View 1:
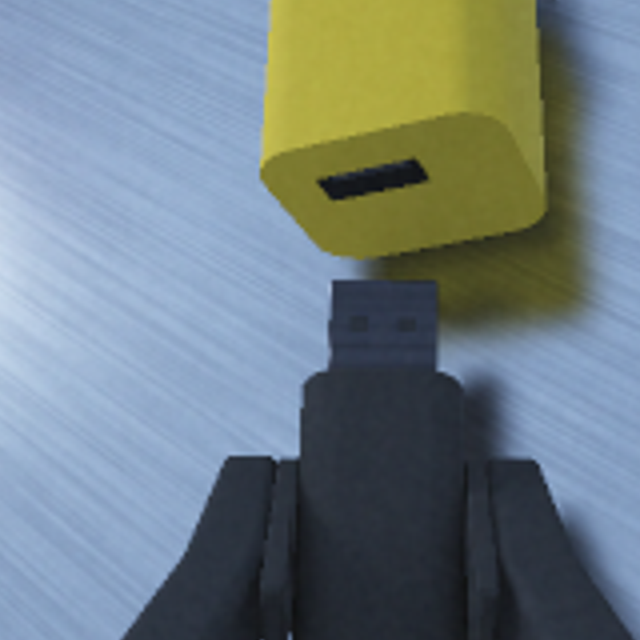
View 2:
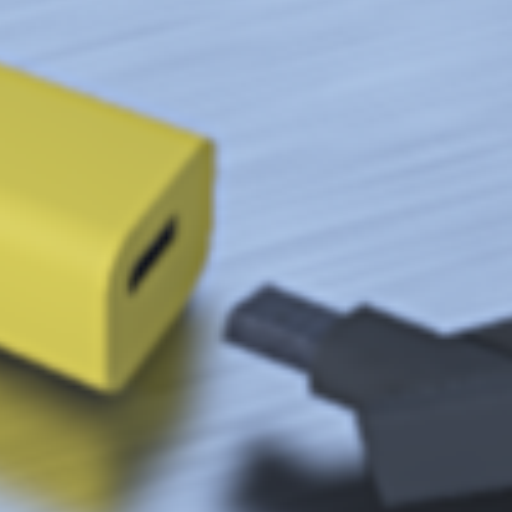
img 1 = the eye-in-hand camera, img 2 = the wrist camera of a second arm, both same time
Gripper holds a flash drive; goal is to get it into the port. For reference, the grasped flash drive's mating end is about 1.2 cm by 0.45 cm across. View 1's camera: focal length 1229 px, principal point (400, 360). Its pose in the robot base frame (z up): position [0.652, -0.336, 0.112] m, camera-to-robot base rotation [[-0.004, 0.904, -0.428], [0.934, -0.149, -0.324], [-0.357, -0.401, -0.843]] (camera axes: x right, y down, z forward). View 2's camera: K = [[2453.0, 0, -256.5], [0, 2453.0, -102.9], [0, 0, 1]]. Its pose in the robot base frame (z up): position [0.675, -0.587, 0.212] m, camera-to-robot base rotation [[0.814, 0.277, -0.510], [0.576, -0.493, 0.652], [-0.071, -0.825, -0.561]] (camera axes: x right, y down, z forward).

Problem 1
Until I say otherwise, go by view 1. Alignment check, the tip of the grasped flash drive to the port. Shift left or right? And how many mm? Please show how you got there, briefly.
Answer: Tip at (383, 288), port at (373, 180)
Gap along the axis ≈ 12.3 mm
Pushed straight in, it lands at (384, 196)
Its miss has a component of 11.9 px right
Scale that way ≈ 8.59 px/mm
Offset = 11.9 / 8.59 = 1.4 mm
Answer: Left, 1.4 mm
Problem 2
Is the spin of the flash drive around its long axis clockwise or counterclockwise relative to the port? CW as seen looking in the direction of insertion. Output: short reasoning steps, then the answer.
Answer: Across its tip, its midline runs from (330, 288) to (436, 289)
Matched to the port, that would run from (335, 297) to (433, 279)
So it's rolled about 22° clockwise
Answer: Clockwise
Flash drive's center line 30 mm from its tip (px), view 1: (380, 544)
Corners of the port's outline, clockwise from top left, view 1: (314, 179), (416, 157), (431, 181), (332, 201)
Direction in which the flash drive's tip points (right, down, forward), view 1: [0.00, -0.90, 0.43]
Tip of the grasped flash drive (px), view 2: (243, 311)
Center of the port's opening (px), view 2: (153, 253)
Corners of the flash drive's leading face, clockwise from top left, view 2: (227, 308), (266, 280), (258, 313), (219, 342)
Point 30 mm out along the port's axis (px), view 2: (382, 343)
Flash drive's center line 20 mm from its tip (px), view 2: (398, 372)
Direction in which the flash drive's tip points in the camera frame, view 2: [-0.81, -0.28, 0.51]
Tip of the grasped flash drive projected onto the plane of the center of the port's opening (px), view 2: (152, 275)
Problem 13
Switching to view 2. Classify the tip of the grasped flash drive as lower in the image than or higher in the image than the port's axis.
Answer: Lower
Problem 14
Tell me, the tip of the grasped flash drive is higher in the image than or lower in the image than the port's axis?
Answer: Lower
